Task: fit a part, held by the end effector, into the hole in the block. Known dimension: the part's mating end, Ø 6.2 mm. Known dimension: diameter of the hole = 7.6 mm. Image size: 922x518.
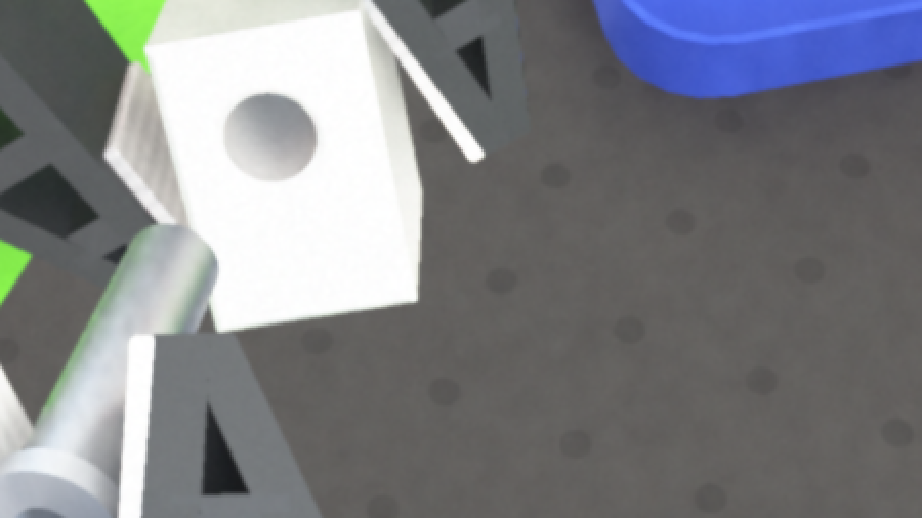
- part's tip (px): (173, 264)
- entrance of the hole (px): (269, 141)
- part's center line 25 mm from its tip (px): (61, 497)
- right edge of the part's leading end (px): (218, 279)
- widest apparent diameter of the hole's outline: 97 px
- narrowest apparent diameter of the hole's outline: 89 px
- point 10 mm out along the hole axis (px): (257, 188)
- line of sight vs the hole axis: 21 degrees
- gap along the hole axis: 29 mm
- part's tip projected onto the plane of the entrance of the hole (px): (221, 112)
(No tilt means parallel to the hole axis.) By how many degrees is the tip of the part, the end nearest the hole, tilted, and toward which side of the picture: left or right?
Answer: 5° to the right
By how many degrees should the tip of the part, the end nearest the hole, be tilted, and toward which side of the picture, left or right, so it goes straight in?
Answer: 5° to the left
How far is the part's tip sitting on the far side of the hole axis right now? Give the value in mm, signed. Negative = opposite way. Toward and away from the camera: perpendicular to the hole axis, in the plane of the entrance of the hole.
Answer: -1
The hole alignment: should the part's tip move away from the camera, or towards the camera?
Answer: away
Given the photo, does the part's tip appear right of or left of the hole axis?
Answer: left
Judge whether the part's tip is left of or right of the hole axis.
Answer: left
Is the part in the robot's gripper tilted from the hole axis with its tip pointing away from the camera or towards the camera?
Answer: towards
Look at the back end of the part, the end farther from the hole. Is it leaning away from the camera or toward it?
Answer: Away
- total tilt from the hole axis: 10 degrees
